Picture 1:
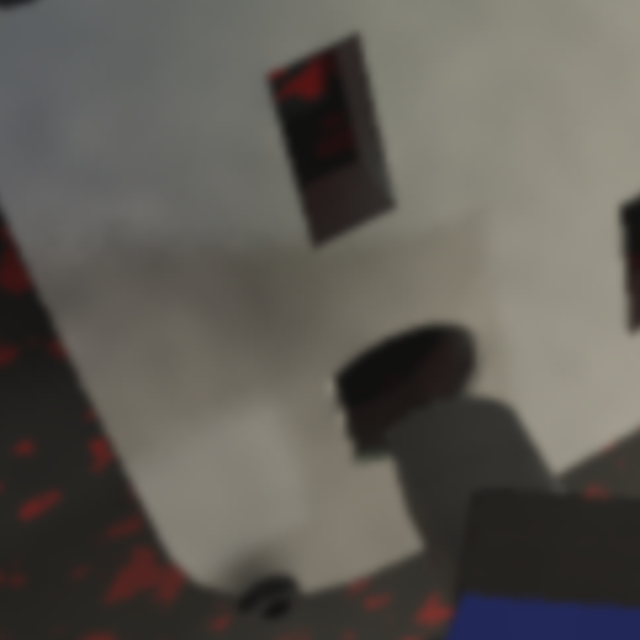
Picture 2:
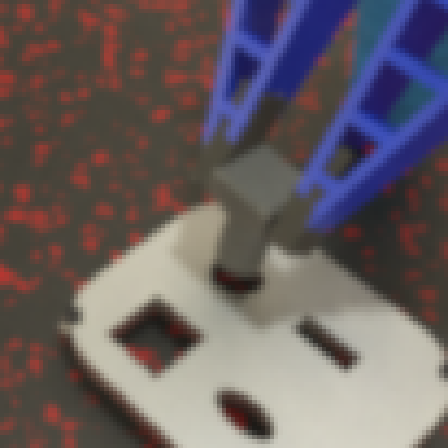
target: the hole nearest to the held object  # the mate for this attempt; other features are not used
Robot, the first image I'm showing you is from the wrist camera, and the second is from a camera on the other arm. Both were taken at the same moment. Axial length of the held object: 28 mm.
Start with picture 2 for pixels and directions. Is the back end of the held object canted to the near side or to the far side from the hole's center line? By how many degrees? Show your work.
Tip at (239, 257)
20 mm back along its center line: (258, 201)
If it were straight, that would be at (246, 203)
The difference has a component of 3.3 px to the far side
At about 3.12 px/mm, that's 3.3 / 3.12 = 1.1 mm
Its back end leans asin(1.1 / 20) = 3° that way, so its tip points to the near side
=> 3° to the far side

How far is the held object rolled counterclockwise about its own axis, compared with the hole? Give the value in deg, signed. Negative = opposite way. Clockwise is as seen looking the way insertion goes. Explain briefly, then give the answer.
Across its tip, its midline runs from (223, 243) to (255, 272)
Matched to the hole, that would run from (222, 243) to (255, 272)
So it's rolled about 2° clockwise
=> -2

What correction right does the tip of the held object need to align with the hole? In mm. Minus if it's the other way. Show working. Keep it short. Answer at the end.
Tip at (239, 257), hole at (238, 272)
Gap along the axis ≈ 5.7 mm
Pushed straight in, it lands at (236, 272)
Its miss has a component of 1.2 px left
Scale that way ≈ 3.98 px/mm
Offset = 1.2 / 3.98 = 0.3 mm
=> 0.3

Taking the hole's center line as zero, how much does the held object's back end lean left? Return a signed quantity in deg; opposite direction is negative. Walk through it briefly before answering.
Tip at (239, 257)
20 mm back along its center line: (258, 201)
If it were straight, that would be at (246, 203)
The difference has a component of 11.2 px right
At about 4.26 px/mm, that's 11.2 / 4.26 = 2.6 mm
Its back end leans asin(2.6 / 20) = 7° that way, so its tip points left
=> -7
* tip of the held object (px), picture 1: (439, 450)
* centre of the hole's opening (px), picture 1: (397, 395)
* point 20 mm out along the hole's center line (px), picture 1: (542, 594)
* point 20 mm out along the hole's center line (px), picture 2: (245, 219)
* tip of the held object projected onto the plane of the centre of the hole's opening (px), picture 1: (400, 396)
